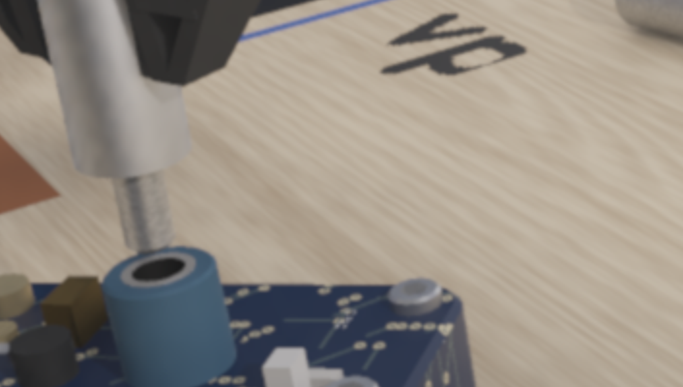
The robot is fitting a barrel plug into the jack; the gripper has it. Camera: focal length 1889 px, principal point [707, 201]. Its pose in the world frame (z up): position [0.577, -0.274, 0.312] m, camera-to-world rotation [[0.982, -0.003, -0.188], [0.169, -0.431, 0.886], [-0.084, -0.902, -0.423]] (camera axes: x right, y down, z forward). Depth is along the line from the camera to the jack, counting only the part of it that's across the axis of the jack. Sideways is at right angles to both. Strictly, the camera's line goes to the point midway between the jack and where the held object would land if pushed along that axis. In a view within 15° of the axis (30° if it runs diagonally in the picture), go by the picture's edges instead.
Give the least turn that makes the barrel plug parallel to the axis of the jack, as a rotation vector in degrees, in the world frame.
[0, -2, 0]
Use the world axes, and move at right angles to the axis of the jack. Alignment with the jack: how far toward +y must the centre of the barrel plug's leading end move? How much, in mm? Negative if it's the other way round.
-0.6
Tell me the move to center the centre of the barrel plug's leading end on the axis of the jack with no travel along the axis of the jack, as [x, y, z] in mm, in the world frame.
[0.5, -0.6, 0.0]
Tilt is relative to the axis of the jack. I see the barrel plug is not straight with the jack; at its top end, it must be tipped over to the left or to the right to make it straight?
It must be tipped to the left.
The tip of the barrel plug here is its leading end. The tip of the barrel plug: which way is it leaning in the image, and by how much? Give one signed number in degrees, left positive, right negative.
2°
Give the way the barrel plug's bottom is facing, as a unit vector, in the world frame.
[-0.03, -0.01, -1.00]
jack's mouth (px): [158, 269]
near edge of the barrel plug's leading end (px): [153, 253]
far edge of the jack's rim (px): [156, 259]
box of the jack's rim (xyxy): [131, 257, 185, 282]
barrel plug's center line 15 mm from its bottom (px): [126, 120]
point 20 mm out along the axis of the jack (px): [119, 102]
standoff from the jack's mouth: 2.6 mm
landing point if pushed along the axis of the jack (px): [156, 267]
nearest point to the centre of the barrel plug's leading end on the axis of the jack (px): [153, 248]
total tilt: 2°
